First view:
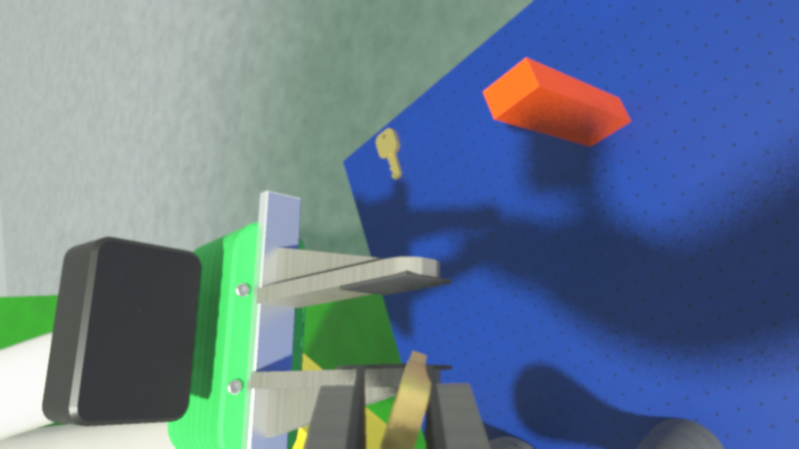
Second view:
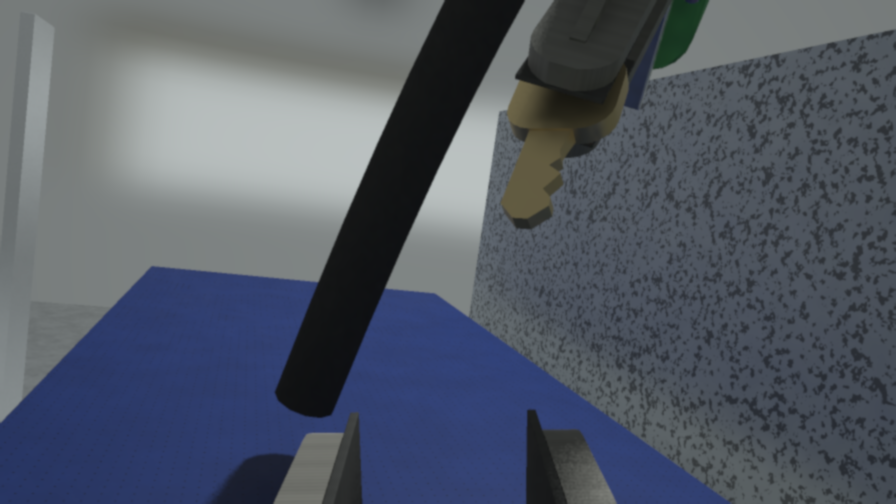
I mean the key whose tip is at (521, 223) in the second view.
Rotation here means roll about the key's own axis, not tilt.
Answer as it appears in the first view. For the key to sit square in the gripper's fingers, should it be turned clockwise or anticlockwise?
Anticlockwise

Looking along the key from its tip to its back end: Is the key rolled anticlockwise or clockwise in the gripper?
Anticlockwise
